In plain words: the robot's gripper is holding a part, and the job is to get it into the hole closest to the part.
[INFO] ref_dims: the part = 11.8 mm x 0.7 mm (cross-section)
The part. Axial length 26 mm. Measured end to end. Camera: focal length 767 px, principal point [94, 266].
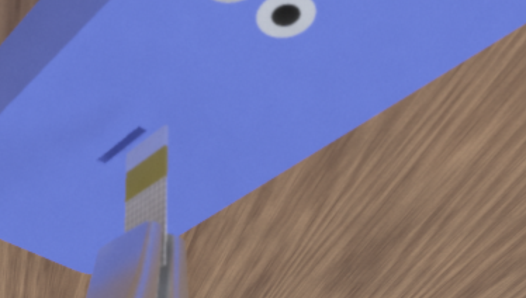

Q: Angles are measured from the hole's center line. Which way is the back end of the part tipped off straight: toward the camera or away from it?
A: The back end is tipped away from the camera.
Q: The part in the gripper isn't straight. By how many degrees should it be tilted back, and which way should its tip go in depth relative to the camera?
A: 8.0°, tip away from the camera
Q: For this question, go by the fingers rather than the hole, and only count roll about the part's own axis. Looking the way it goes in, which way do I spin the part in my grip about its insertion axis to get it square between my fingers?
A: Clockwise
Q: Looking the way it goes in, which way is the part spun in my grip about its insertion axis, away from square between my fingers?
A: Counterclockwise
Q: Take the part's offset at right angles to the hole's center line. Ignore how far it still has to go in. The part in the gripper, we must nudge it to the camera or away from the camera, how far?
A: Away from the camera, 10.7 mm.
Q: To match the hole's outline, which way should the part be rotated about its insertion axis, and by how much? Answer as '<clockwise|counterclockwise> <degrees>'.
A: clockwise 4.2
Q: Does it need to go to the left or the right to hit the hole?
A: left
